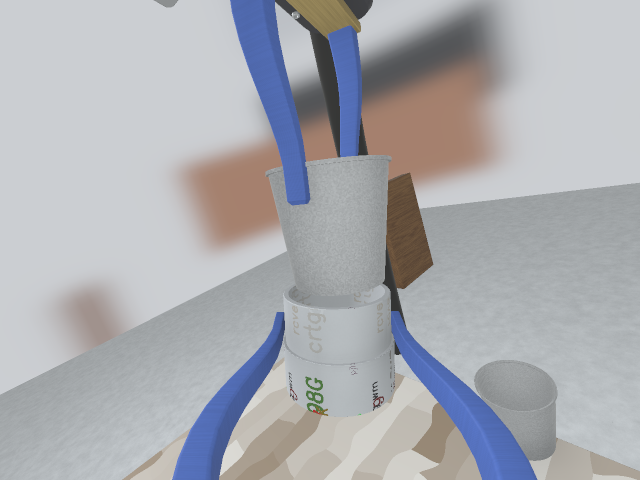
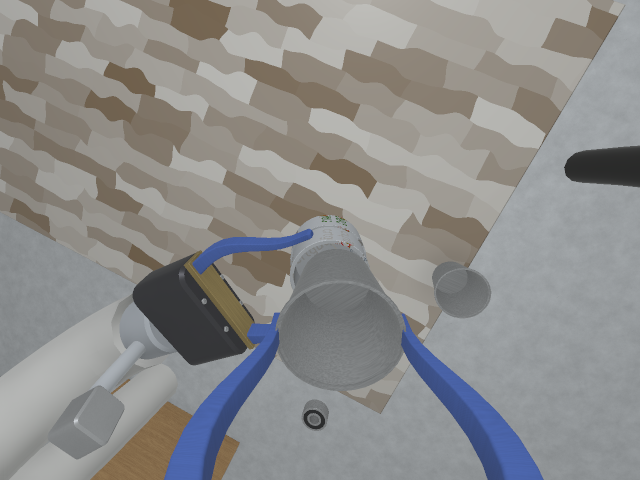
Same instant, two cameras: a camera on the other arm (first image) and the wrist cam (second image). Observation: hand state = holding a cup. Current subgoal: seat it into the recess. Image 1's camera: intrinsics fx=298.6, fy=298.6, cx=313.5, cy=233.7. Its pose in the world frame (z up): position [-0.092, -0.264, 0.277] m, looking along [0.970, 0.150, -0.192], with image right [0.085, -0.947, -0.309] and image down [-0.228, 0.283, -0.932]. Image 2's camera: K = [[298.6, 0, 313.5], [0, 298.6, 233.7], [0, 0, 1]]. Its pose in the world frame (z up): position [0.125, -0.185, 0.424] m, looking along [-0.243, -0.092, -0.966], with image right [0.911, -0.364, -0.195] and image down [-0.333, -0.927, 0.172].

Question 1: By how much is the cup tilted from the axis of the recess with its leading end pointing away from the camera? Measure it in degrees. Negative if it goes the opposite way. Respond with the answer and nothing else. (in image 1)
+1

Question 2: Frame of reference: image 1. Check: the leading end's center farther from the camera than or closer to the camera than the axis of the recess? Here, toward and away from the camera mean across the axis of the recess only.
Farther

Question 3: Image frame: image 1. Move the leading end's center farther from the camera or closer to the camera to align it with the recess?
Closer

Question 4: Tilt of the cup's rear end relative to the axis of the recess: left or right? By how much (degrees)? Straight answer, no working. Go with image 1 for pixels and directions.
4° left
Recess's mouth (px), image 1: (336, 290)
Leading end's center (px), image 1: (339, 280)
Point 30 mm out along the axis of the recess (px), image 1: (333, 239)
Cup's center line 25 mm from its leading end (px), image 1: (335, 238)
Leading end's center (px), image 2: (336, 281)
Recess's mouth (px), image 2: (330, 277)
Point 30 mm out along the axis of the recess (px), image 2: (332, 299)
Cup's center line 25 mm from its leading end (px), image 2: (337, 298)
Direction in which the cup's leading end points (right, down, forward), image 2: [0.04, -0.31, 0.95]
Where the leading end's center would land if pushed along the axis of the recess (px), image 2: (335, 278)
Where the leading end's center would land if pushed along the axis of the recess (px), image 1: (340, 288)
